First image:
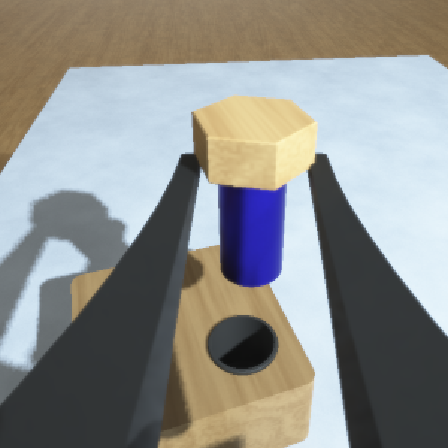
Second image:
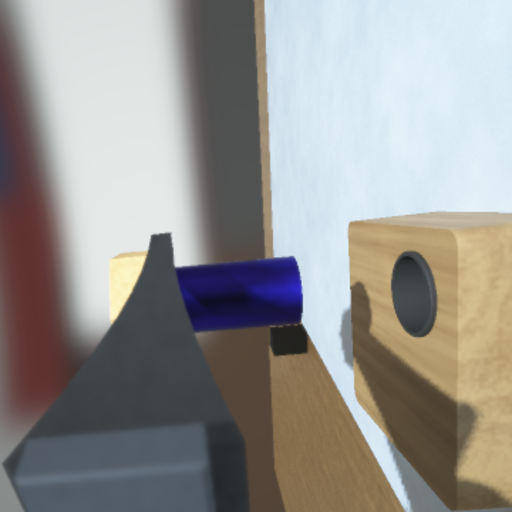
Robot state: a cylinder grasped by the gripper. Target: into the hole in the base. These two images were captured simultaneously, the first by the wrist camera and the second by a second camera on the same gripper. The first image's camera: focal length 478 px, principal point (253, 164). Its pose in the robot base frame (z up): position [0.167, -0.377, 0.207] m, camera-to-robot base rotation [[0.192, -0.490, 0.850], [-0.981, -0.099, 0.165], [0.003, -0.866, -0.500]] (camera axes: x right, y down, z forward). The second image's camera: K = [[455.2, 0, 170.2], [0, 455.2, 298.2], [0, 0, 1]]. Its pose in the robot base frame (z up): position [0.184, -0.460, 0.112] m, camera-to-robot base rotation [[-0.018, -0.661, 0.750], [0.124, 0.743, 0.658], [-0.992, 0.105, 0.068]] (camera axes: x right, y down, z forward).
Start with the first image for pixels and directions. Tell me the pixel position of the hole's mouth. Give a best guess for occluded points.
(242, 341)
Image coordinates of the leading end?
(251, 265)
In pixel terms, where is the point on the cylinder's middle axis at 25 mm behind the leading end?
(251, 212)
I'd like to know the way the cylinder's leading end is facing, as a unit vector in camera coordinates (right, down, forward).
[-0.01, 0.87, 0.49]
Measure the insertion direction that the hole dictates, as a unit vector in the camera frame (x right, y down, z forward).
[0.00, 0.87, 0.50]
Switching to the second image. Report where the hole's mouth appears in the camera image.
(409, 294)
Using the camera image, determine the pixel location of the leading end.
(295, 290)
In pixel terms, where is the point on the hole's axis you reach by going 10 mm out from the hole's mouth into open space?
(379, 297)
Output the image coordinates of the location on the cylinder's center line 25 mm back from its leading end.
(225, 296)
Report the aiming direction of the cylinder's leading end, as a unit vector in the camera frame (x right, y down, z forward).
[0.99, -0.09, -0.08]
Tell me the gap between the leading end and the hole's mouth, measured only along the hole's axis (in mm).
38.0
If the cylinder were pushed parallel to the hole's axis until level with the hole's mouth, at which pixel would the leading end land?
(404, 278)
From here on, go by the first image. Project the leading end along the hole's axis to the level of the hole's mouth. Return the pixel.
(251, 331)
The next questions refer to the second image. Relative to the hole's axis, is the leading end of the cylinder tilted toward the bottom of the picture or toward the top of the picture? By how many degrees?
1.0 deg down
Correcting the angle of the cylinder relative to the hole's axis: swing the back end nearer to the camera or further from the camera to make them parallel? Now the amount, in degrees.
0.5 deg nearer
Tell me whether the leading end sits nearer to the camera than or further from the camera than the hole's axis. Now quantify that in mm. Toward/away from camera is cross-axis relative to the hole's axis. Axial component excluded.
2.6 mm further
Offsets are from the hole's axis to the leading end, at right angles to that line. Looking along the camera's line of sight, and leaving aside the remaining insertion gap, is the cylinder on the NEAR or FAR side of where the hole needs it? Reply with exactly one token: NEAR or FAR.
FAR
